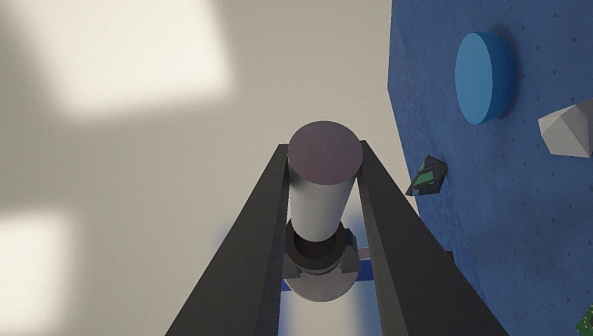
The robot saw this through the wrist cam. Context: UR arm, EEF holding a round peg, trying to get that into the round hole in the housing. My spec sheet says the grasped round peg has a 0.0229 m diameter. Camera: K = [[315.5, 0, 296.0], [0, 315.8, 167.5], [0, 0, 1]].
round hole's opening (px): [314, 237]
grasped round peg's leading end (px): [315, 217]
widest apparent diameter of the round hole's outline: 43 px
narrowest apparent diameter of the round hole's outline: 42 px
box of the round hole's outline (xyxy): [293, 216, 336, 259]
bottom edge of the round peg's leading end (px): [315, 241]
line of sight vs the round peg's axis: 19°
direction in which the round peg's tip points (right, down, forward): [0.00, 0.47, 0.88]
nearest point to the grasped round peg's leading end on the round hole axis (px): [312, 227]
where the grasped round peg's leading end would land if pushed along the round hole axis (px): [316, 228]

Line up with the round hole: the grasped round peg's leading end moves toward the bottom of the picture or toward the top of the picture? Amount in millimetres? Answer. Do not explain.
4.7 mm down

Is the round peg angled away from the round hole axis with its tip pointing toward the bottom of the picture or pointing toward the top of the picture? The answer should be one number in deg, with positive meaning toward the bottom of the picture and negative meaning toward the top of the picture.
6

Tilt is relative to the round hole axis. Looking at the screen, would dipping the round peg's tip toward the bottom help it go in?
No

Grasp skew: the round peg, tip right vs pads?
no

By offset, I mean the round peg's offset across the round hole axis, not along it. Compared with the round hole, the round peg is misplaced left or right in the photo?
Right

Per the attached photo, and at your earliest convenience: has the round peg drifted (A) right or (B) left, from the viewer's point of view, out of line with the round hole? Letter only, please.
A

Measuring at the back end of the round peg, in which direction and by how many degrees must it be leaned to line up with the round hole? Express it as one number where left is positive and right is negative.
+5°

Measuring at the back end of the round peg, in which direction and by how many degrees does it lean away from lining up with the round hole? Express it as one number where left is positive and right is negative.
-5°
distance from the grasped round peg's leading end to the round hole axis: 5.0 mm
